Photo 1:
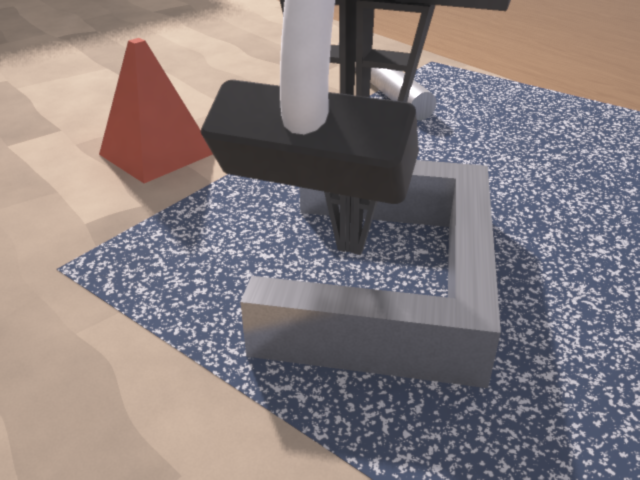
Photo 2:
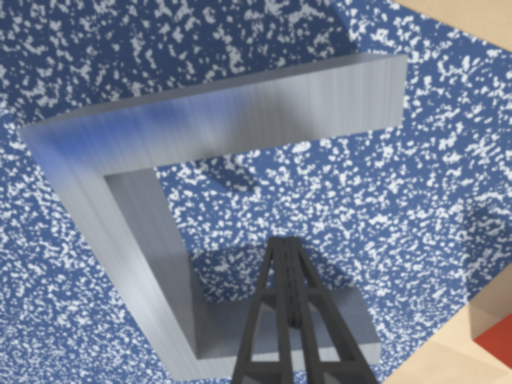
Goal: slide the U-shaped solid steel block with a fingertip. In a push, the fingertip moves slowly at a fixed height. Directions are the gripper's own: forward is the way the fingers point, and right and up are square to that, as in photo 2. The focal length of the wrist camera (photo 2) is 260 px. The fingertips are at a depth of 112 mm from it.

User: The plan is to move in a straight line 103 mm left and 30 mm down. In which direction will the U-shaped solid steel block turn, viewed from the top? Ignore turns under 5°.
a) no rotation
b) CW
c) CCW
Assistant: a

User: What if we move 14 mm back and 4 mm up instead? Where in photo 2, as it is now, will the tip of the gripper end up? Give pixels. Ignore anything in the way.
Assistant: (287, 255)
